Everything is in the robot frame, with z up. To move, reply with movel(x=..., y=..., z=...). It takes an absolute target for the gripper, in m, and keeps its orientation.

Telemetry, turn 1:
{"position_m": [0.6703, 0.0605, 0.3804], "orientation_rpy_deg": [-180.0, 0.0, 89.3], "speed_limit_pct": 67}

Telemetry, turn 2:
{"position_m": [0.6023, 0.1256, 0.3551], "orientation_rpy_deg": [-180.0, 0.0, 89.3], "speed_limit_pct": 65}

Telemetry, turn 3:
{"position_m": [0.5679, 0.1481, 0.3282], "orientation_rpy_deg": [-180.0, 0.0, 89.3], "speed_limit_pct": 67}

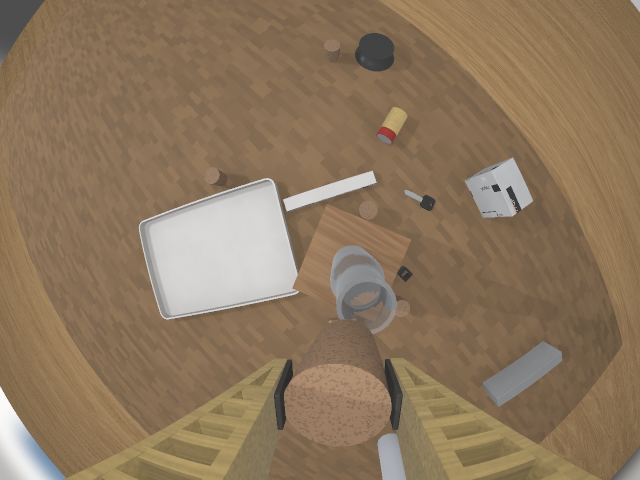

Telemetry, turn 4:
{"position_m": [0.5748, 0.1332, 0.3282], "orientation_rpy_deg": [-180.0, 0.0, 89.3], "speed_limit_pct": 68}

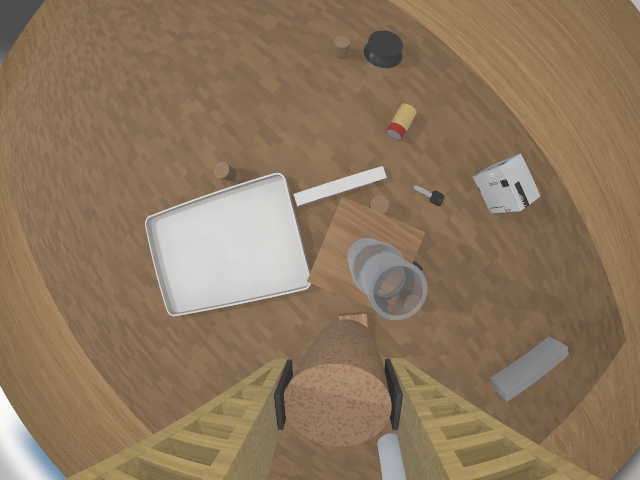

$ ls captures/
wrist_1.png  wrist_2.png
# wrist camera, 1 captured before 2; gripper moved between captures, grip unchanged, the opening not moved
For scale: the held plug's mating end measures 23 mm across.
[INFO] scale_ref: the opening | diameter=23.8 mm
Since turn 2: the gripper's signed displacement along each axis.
[-0.0275, 0.0076, -0.0269]

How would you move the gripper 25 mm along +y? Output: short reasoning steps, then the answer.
Now at [0.5748, 0.1332, 0.3282]
Move by [0.0000, 0.0250, 0.0000]
x: 0.5748 + 0.0000 = 0.5748
y: 0.1332 + 0.0250 = 0.1582
z: 0.3282 + 0.0000 = 0.3282
Final answer: movel(x=0.5748, y=0.1582, z=0.3282)
